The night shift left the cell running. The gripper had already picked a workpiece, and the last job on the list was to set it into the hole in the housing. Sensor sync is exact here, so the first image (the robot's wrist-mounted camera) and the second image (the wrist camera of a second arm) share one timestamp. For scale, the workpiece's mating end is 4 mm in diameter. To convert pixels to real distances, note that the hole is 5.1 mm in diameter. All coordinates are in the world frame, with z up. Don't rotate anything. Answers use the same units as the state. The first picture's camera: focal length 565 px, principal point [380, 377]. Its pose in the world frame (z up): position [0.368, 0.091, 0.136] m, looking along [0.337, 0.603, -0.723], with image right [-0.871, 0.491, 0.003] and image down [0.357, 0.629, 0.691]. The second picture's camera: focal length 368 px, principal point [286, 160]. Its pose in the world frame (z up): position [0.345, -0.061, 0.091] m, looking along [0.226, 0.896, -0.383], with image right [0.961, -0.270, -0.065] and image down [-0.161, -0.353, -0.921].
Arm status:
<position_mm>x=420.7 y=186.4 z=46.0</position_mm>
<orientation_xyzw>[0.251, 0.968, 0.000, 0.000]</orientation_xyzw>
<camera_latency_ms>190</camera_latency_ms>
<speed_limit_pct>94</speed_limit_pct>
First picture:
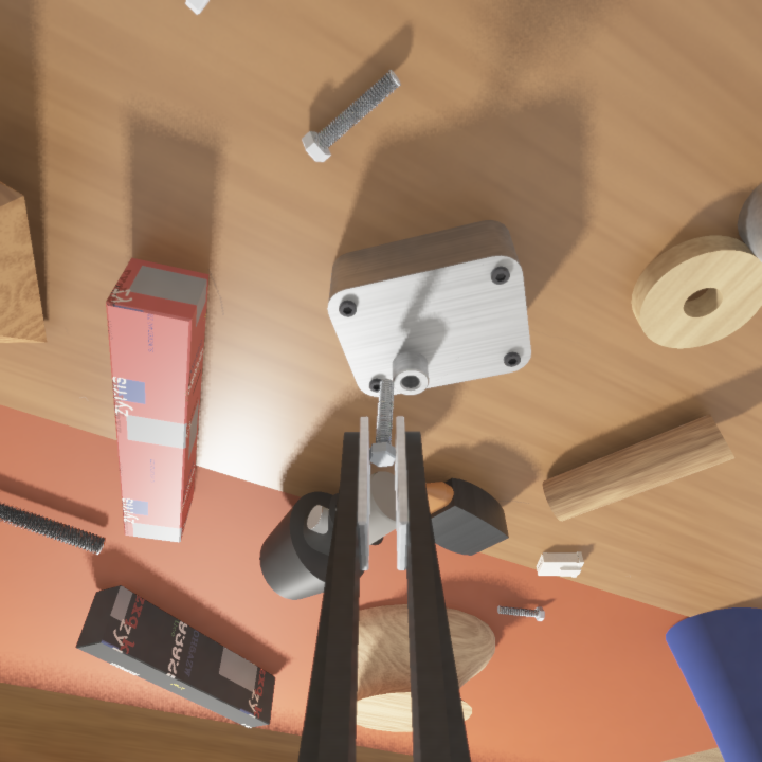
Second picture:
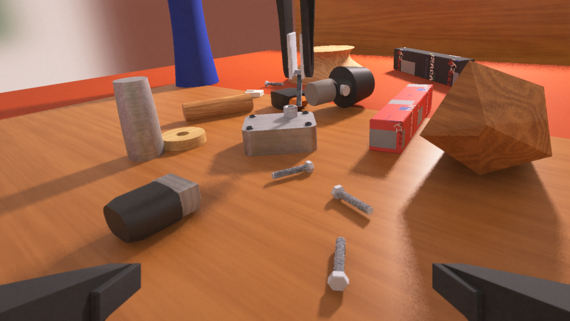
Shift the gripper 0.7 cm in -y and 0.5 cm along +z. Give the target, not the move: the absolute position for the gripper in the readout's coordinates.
x=420.7 y=179.4 z=51.0
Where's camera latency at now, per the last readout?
190 ms
